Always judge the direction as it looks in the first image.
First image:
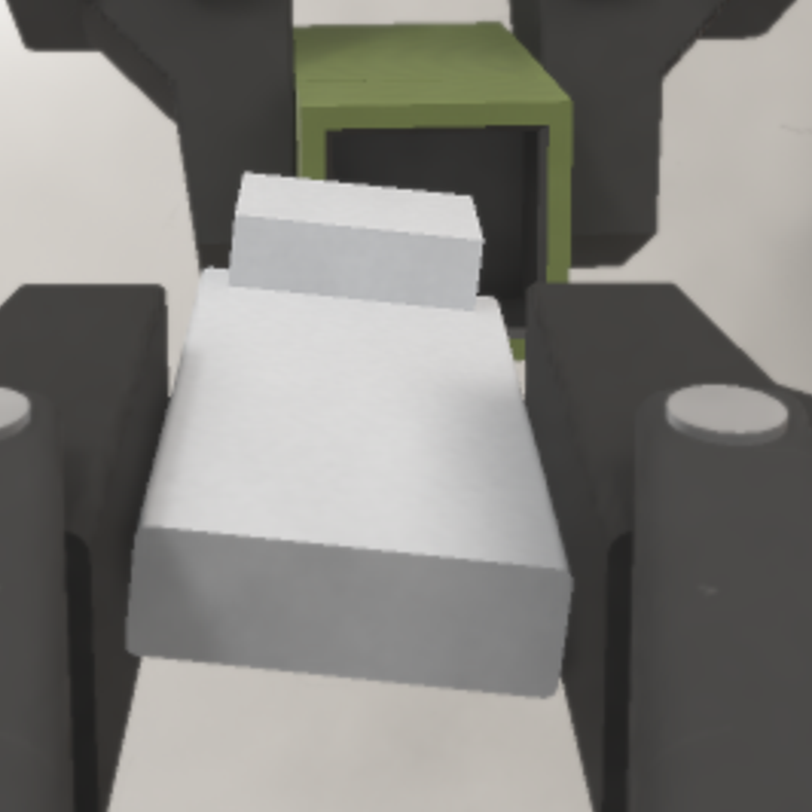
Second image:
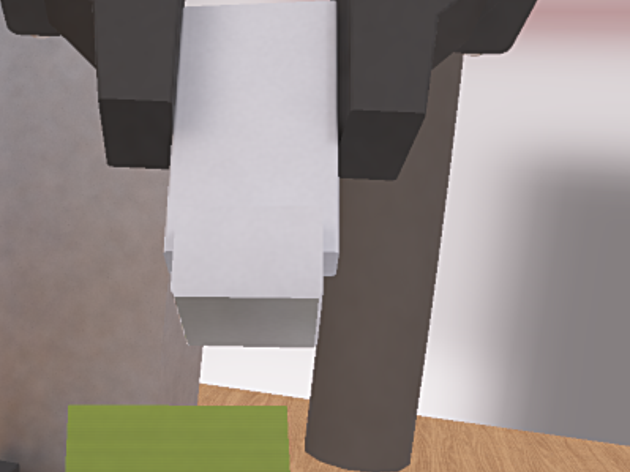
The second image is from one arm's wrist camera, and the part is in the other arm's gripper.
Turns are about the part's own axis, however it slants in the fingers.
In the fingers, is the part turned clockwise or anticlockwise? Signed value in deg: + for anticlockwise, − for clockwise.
-6
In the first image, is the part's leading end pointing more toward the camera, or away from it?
Away
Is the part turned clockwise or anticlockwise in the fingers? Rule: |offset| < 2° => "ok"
Clockwise
